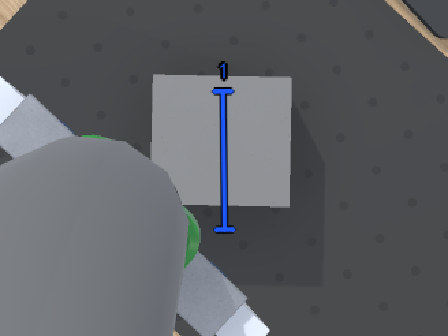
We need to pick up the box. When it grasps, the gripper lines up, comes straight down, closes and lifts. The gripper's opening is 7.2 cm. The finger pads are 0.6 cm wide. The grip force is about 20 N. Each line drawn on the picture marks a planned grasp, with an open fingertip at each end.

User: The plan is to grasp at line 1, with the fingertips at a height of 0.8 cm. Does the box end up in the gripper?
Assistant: No
